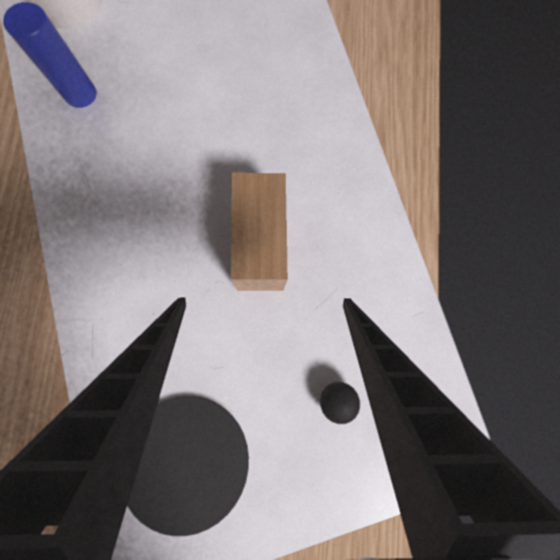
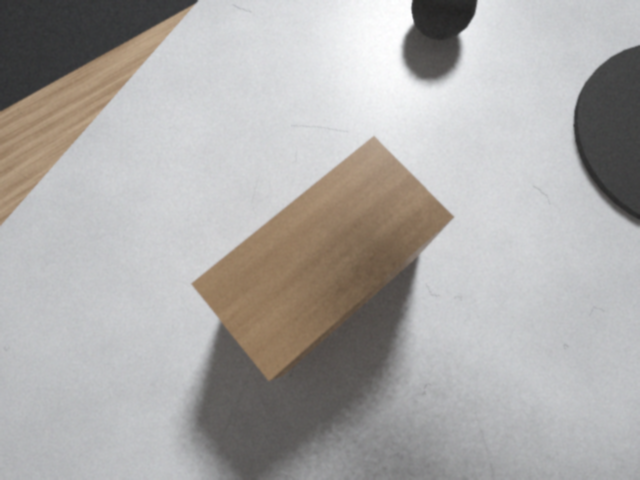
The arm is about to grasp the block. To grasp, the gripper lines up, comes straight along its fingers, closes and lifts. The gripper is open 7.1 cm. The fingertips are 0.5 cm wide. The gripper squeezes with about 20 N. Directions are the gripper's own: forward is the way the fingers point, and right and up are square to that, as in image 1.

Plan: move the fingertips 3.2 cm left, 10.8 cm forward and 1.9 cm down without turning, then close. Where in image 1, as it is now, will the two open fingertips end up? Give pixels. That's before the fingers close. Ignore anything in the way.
(176, 244) and (270, 245)

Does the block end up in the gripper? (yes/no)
no

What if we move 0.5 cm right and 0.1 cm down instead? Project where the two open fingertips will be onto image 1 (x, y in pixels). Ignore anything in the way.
(197, 303) and (353, 303)

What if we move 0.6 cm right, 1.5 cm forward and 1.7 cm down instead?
(207, 312) and (344, 312)

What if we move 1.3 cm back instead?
(180, 318) and (349, 318)

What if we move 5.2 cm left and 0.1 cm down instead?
(68, 302) and (229, 302)

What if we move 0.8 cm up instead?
(184, 287) and (345, 288)

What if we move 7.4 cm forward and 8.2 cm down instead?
(218, 337) and (311, 337)

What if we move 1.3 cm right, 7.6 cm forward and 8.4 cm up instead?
(222, 86) and (357, 91)

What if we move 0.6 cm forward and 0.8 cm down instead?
(190, 308) and (338, 309)
